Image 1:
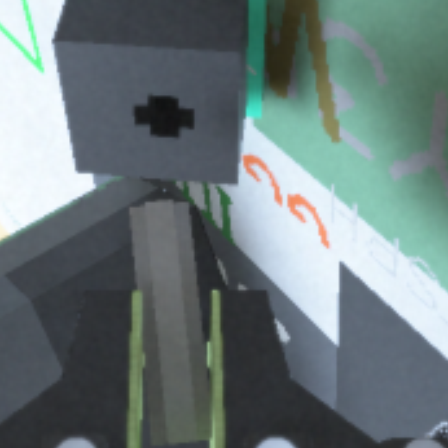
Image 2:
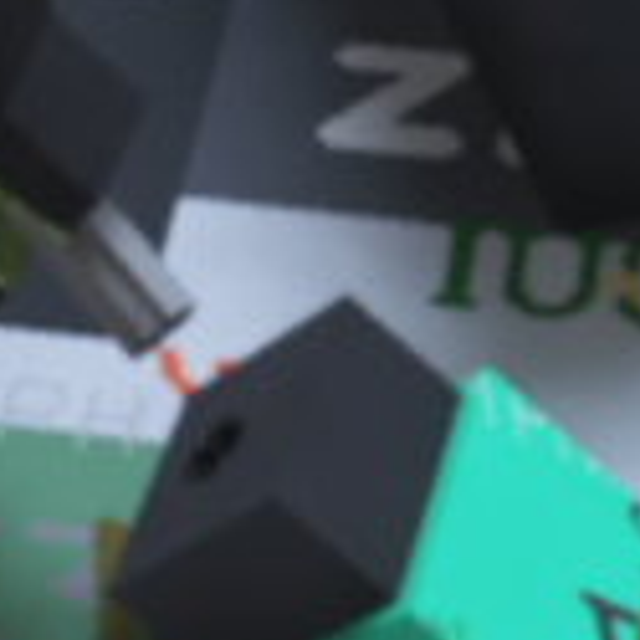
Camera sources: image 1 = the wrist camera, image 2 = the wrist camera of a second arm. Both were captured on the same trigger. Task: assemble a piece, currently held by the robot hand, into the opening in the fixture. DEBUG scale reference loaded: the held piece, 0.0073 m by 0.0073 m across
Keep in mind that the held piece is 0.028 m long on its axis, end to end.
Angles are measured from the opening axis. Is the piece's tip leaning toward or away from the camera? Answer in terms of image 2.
It's leaning toward the camera.
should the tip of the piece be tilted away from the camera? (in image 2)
yes
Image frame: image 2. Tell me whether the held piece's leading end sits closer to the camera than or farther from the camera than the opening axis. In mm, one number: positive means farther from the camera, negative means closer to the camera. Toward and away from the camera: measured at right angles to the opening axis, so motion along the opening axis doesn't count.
5.5
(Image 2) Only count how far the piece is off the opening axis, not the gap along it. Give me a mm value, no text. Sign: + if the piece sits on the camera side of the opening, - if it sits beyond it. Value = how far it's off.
-5.5
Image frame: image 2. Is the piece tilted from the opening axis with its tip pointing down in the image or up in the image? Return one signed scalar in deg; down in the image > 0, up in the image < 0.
9
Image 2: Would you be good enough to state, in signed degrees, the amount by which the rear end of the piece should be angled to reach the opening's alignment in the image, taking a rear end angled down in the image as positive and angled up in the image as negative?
+9°
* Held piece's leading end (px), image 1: (159, 207)
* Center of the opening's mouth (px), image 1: (164, 116)
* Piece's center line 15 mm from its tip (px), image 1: (171, 327)
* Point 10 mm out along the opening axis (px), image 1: (152, 178)
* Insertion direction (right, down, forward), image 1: [0.13, -0.75, 0.65]
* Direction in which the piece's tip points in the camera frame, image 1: [-0.10, -0.96, 0.27]
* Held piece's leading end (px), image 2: (165, 332)
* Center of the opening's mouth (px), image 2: (212, 452)
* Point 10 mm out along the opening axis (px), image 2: (126, 381)
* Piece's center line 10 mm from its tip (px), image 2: (91, 246)
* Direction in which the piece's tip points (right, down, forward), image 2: [0.65, 0.74, -0.17]
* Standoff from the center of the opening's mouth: 8.4 mm
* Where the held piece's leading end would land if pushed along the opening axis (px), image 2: (235, 391)
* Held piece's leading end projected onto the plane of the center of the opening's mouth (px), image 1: (168, 156)
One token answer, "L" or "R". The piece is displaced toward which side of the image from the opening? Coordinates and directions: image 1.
R
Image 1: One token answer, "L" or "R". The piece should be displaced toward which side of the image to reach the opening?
L
